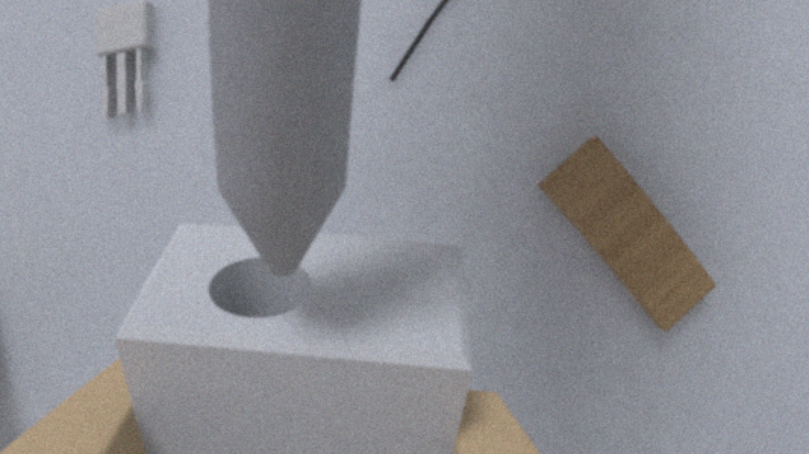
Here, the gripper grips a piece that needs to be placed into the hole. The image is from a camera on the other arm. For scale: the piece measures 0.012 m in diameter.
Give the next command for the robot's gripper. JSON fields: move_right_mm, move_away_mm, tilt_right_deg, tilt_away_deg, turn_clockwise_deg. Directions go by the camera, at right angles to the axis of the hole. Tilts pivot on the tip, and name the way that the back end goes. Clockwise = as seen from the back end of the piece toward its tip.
{"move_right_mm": -2.6, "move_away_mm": 8.4, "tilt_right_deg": 1, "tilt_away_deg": 7, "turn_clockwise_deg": 0}
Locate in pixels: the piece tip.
(283, 266)
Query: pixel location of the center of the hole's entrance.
(260, 285)
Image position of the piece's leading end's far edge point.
(282, 257)
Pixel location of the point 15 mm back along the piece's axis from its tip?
(282, 139)
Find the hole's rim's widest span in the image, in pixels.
104
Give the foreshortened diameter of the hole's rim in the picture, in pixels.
60
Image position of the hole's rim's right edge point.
(312, 283)
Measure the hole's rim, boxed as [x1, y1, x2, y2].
[208, 257, 312, 318]
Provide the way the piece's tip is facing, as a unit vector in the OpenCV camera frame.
[-0.12, 0.65, 0.75]
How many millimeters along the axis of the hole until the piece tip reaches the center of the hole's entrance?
8.2 mm
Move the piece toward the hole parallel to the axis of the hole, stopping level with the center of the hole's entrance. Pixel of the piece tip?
(284, 328)
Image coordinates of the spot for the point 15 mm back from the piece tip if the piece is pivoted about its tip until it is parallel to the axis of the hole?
(283, 131)
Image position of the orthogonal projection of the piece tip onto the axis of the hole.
(258, 227)
